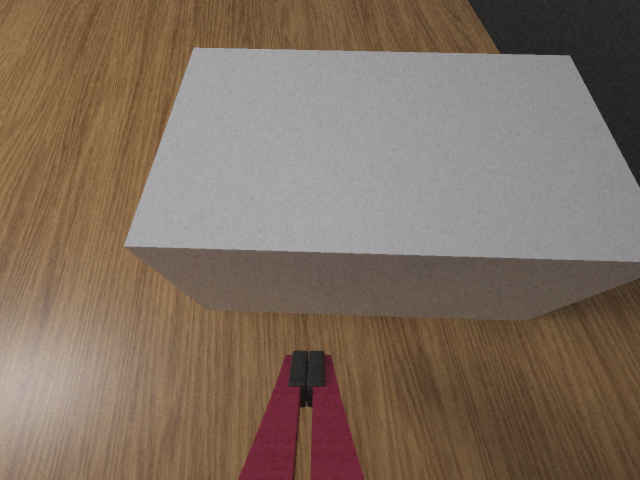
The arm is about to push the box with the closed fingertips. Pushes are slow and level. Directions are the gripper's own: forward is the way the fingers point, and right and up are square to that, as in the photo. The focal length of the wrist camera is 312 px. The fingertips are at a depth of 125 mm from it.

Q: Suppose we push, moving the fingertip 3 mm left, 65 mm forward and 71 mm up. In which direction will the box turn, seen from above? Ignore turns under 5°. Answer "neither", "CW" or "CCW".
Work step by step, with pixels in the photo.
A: The push goes from (308, 360) to (306, 170).
In the photo, it goes mostly up.
The center of mass is at (371, 194). Projected to the push's height, it's at (373, 186).
The push's line passes left of the center of mass.
Pushing up, left of the center of mass, turns it clockwise.
Answer: CW
